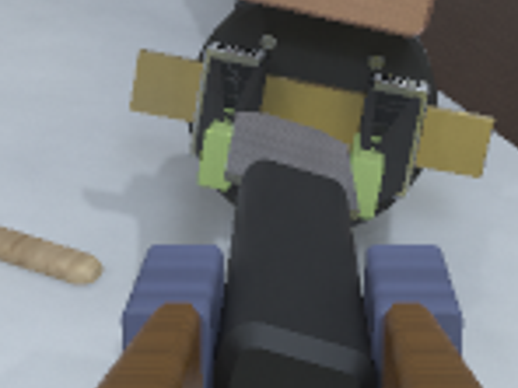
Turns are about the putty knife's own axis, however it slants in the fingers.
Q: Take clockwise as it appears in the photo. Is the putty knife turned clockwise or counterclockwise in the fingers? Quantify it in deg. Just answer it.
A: Clockwise, 17 degrees
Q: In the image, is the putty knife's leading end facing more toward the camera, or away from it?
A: Away
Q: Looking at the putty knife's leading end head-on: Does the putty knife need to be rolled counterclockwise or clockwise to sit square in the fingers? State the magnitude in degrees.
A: Clockwise, 17 degrees
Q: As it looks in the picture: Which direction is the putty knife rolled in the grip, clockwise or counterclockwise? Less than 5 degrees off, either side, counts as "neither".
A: Clockwise
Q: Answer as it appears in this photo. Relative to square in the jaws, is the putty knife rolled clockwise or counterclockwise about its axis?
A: Clockwise
